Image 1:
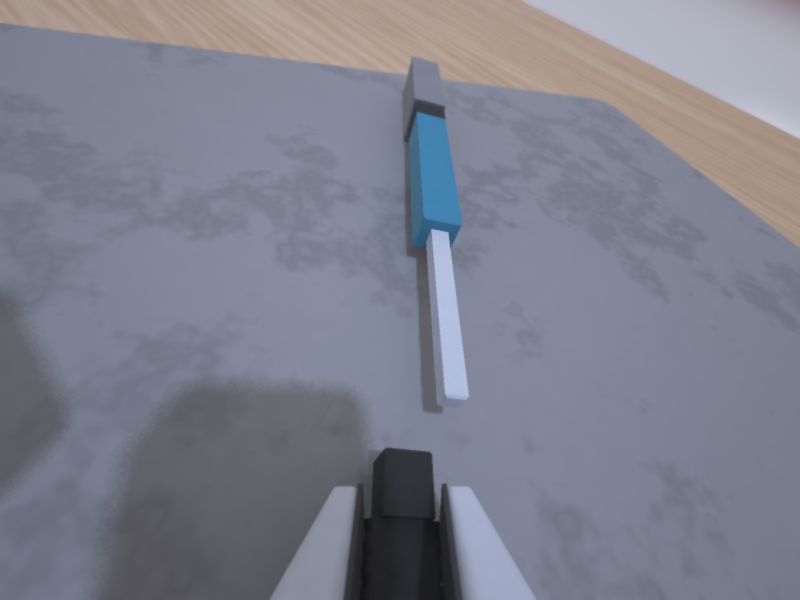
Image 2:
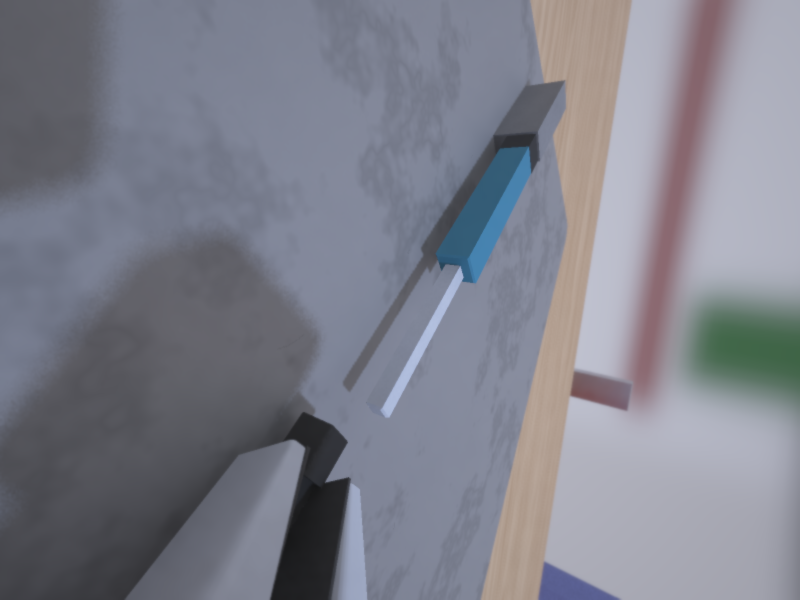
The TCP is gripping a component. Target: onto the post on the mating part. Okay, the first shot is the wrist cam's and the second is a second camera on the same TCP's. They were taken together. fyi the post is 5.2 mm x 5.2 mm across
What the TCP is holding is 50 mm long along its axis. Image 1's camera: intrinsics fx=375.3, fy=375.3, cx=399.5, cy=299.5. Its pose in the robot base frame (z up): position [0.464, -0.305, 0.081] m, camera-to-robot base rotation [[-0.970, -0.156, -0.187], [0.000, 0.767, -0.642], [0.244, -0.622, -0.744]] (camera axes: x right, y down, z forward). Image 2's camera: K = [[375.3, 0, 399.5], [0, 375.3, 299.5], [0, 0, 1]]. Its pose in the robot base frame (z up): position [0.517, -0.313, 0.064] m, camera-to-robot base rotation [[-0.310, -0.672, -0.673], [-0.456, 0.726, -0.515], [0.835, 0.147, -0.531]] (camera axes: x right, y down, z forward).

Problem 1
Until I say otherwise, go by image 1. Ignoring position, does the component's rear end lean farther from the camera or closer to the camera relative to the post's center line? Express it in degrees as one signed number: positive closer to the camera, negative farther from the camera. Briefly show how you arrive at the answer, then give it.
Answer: Leading end at (401, 456)
20 mm back along its center line: (402, 588)
If it were straight, that would be at (402, 588)
The difference has a component of 0.0 px closer to the camera
At about 0.56 px/mm, that's 0.0 / 0.56 = 0.0 mm
Its rear end leans asin(0.0 / 20) = 0° that way
=> 0
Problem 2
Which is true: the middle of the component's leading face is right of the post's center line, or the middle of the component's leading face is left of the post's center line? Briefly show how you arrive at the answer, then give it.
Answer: Leading end at (401, 456), post at (452, 403)
Gap along the axis ≈ 10.5 mm
Pushed straight on, it lands at (401, 405)
Its miss has a component of 51.3 px left
Scale that way ≈ 4.81 px/mm
Offset = 51.3 / 4.81 = 10.7 mm
=> left
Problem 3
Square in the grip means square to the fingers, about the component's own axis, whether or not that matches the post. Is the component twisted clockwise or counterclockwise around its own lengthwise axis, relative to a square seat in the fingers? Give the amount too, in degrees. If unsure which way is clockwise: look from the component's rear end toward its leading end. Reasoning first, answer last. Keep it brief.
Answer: Across its leading end, its midline runs from (378, 454) to (424, 459)
Square in the fingers, that would run from (377, 456) to (426, 456)
So it's rolled about 17° clockwise
=> clockwise, 17 deg
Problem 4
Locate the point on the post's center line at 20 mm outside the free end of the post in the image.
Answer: (463, 512)
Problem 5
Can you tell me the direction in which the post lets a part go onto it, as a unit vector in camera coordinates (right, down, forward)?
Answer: [0.00, -0.77, 0.64]
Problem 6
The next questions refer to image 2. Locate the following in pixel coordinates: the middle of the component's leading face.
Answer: (325, 426)
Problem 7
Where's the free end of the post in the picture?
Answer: (376, 411)
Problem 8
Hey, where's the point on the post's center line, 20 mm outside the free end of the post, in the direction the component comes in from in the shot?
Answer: (333, 489)
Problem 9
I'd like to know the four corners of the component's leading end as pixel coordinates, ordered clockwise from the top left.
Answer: (302, 410), (333, 424), (349, 442), (319, 428)
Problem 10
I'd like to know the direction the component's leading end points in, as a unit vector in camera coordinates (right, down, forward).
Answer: [0.46, -0.73, 0.52]
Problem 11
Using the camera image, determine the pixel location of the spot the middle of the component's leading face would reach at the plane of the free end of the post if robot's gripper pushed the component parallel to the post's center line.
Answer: (350, 387)
